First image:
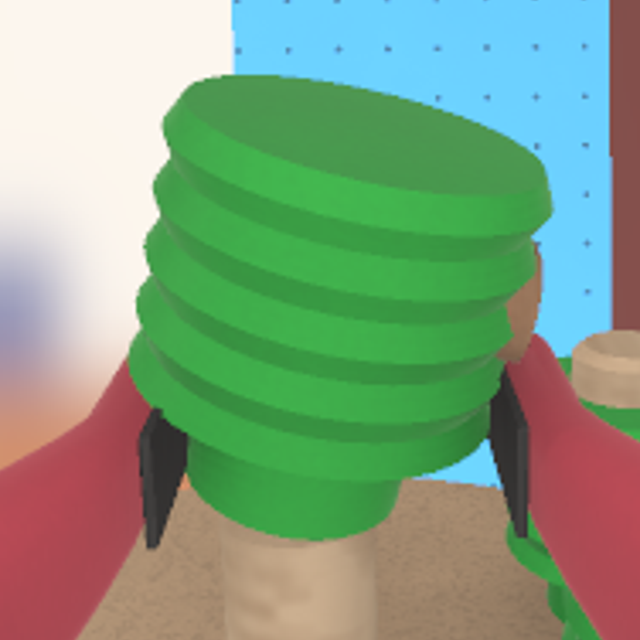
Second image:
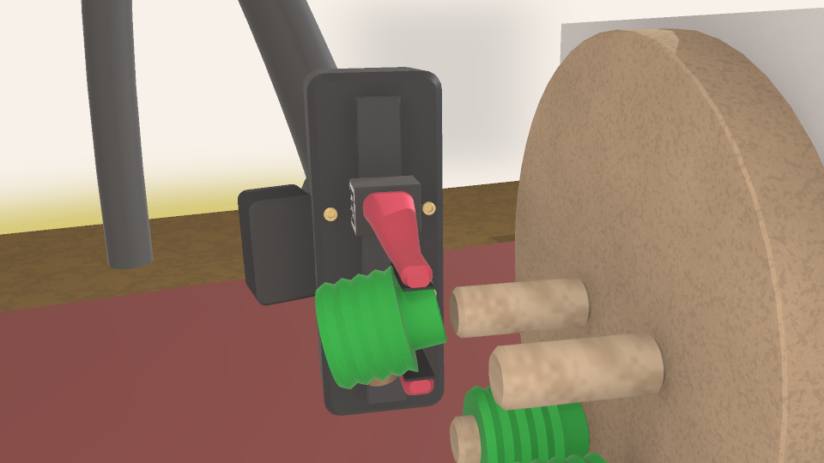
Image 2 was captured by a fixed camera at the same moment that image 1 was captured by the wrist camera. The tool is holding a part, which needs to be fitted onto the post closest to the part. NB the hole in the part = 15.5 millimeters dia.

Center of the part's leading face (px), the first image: (292, 475)
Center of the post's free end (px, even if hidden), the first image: (297, 494)
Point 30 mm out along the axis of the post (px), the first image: (284, 172)
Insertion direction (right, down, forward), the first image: [0.01, 0.97, 0.26]
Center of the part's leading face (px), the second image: (439, 309)
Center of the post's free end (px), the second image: (453, 312)
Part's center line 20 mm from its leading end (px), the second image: (370, 326)
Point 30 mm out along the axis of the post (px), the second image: (346, 322)
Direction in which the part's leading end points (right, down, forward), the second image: [0.97, -0.25, -0.02]
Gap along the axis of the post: 3.5 mm
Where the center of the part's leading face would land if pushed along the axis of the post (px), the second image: (451, 308)
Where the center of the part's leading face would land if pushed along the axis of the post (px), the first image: (293, 511)
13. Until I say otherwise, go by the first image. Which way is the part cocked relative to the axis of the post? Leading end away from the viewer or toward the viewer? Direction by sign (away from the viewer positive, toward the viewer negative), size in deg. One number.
8.3
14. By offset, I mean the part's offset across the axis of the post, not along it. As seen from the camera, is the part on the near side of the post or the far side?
near
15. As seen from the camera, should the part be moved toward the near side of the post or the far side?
far
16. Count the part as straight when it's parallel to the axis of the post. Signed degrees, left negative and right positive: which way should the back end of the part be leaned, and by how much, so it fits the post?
-12.6°
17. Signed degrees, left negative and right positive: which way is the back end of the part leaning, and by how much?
+12.6°
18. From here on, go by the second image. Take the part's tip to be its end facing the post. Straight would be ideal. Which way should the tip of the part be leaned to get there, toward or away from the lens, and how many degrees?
Away from the lens, 11.8°
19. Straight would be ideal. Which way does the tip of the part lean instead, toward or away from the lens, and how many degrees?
Toward the lens, 11.8°
